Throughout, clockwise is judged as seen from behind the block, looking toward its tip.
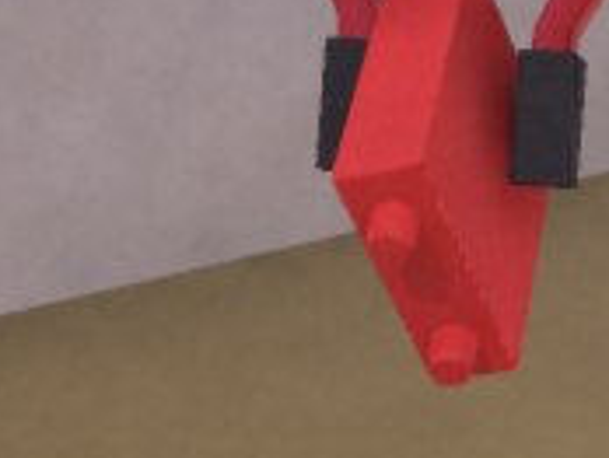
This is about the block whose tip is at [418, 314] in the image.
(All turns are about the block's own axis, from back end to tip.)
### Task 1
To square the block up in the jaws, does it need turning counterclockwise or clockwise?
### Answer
Counterclockwise

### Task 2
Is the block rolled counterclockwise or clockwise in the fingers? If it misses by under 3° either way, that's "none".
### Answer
Clockwise
